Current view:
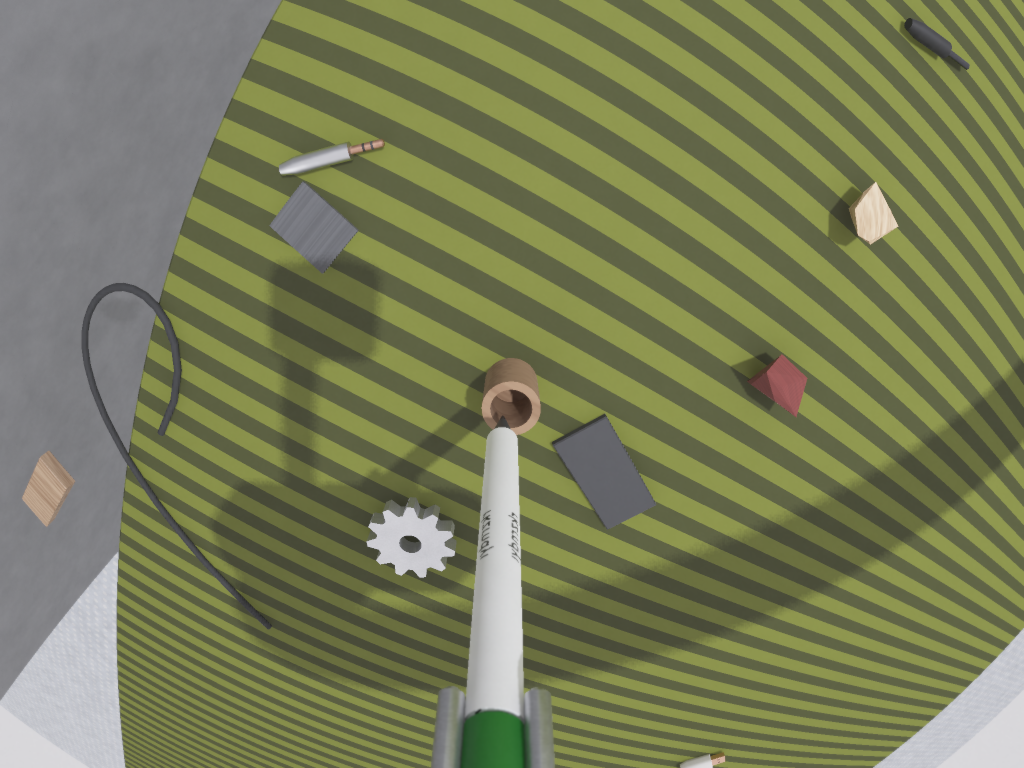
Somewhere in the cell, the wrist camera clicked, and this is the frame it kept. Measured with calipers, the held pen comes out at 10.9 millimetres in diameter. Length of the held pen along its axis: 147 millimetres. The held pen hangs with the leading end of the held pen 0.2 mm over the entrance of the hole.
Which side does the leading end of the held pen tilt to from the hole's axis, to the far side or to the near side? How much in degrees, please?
0°
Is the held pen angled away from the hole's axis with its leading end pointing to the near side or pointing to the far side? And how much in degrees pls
0°
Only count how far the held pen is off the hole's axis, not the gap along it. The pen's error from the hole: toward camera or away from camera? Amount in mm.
Away from camera, 3 mm.
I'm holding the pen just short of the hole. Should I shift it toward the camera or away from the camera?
I should shift it toward the camera.
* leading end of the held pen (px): (502, 416)
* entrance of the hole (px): (511, 409)
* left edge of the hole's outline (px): (490, 408)
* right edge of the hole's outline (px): (532, 409)
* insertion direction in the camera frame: [0.00, -0.36, 0.93]
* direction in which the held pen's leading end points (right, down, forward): [0.00, -0.37, 0.93]
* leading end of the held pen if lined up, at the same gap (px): (511, 409)
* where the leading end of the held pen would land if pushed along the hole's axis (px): (502, 416)
